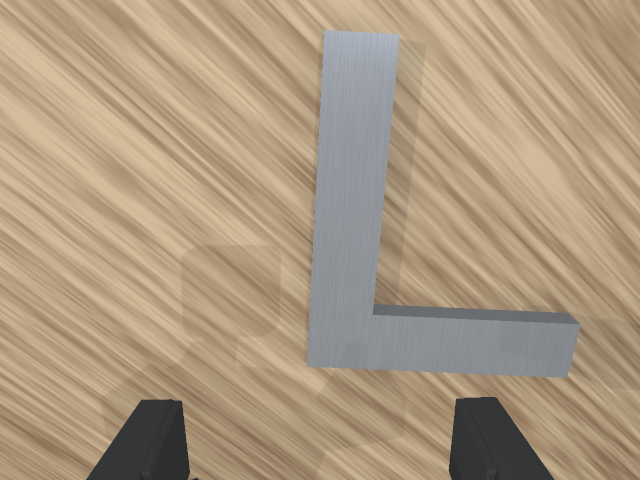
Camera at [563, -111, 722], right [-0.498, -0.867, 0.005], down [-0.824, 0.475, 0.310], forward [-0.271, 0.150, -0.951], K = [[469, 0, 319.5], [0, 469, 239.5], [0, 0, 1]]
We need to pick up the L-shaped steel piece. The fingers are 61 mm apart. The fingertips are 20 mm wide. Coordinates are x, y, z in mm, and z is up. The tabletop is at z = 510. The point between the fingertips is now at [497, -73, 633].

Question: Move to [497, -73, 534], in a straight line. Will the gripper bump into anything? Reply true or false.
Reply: false
